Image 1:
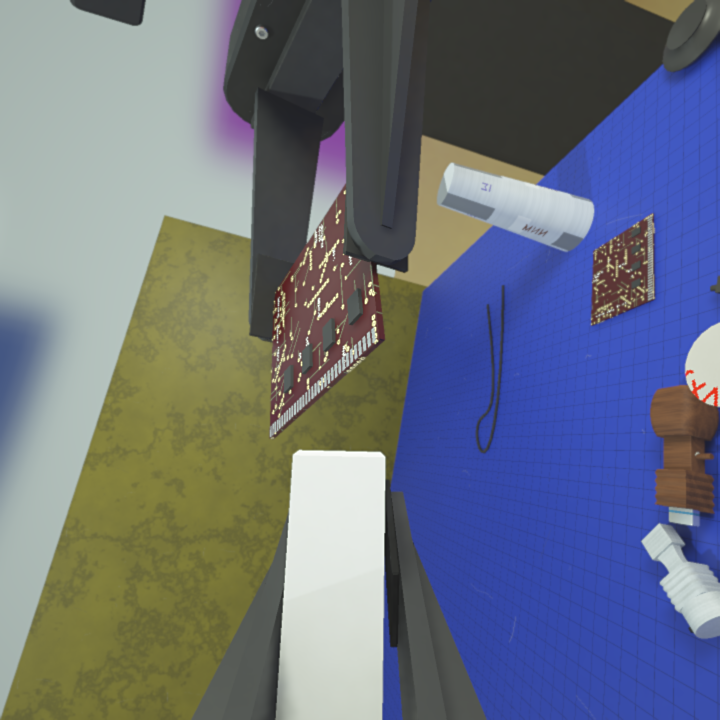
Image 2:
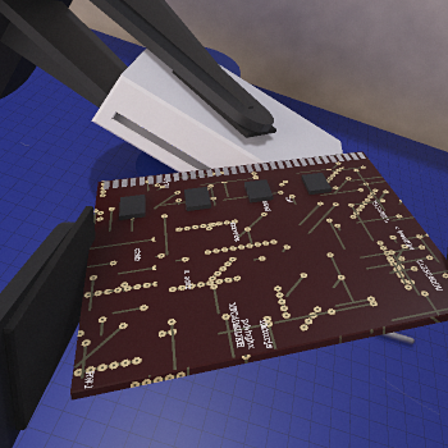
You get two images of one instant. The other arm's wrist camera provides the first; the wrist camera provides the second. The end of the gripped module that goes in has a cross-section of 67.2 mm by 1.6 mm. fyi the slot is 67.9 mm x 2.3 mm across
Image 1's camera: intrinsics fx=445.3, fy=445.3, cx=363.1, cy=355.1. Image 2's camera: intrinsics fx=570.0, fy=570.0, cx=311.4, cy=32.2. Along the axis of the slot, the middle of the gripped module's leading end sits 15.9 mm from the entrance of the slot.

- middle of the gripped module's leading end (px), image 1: (315,399)
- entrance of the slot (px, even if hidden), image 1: (364,461)
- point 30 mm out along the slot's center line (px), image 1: (367,350)
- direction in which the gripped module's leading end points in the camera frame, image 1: [0.07, 0.87, -0.49]
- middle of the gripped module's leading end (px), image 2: (238,168)
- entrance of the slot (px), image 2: (218,178)
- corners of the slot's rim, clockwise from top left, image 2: (118,113), (316,232), (312,238), (114,120)
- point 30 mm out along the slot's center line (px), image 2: (201,240)
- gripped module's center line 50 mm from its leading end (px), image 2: (284,309)
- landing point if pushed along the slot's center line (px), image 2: (244,141)
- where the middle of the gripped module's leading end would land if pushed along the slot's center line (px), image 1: (312,460)
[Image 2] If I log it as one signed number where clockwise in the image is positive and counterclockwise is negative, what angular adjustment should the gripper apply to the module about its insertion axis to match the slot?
33.2°
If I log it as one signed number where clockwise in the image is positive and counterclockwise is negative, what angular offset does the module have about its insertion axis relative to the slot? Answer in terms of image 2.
-33.2°
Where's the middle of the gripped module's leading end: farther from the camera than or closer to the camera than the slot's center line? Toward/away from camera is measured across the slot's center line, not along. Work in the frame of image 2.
closer
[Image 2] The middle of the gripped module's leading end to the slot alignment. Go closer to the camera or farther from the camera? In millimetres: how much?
farther, 13 mm
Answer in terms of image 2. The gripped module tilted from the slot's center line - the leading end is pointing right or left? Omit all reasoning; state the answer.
left
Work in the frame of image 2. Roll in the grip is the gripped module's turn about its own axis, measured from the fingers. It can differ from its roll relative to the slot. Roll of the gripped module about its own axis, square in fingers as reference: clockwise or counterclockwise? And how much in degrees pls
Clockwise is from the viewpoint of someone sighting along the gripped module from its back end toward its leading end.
clockwise, 0.3°
